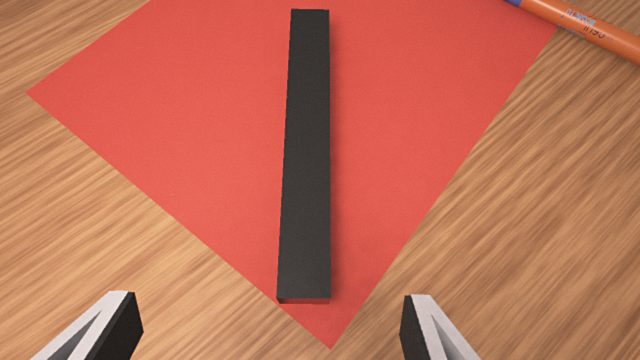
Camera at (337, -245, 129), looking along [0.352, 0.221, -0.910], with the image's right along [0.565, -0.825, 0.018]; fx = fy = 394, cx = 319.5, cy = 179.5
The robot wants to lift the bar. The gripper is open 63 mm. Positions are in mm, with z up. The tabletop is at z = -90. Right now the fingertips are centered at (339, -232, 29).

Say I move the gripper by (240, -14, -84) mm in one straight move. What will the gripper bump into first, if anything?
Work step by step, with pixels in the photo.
Path of the gripper's tip: (271, 313) to (528, 16)
Height above the table: 119 mm to 35 mm
Nothing is in the way.
Answer: Nothing
